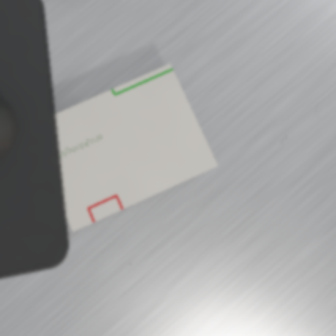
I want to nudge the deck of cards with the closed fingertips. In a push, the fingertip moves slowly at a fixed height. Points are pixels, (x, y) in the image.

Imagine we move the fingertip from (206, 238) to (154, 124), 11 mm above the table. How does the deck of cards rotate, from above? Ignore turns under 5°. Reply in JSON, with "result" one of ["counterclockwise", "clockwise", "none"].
{"result": "counterclockwise"}
